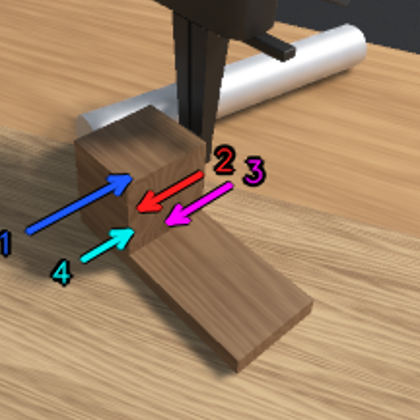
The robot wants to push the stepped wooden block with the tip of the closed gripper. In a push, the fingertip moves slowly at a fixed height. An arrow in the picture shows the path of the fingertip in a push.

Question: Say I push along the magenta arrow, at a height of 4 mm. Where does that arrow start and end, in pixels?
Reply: From [229, 185] to [169, 221]

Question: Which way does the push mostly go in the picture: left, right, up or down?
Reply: left

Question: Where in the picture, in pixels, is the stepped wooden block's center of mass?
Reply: [157, 204]

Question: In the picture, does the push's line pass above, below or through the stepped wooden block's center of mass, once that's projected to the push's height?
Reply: Through it

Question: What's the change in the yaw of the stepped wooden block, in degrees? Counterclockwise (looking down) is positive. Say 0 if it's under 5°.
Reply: 0
